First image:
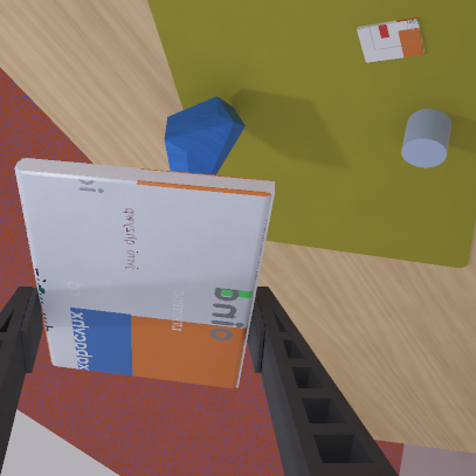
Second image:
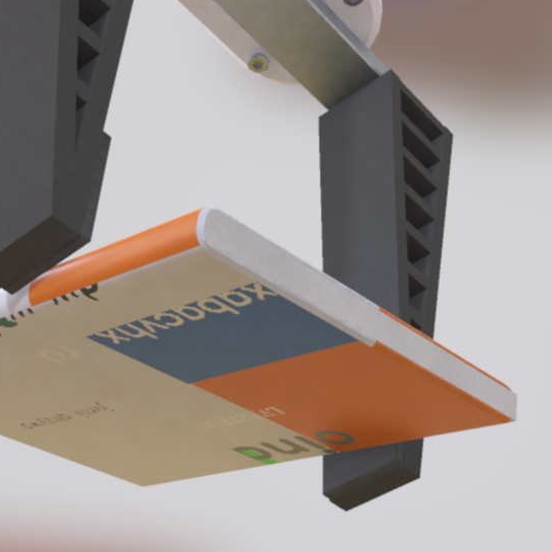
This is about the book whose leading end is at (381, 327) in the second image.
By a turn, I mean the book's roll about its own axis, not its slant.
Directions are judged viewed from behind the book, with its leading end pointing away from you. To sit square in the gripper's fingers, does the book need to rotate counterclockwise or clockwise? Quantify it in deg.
counterclockwise, 8°
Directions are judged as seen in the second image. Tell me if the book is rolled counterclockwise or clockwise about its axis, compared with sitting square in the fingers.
counterclockwise
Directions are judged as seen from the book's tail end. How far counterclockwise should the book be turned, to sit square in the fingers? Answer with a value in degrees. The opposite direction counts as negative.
+8
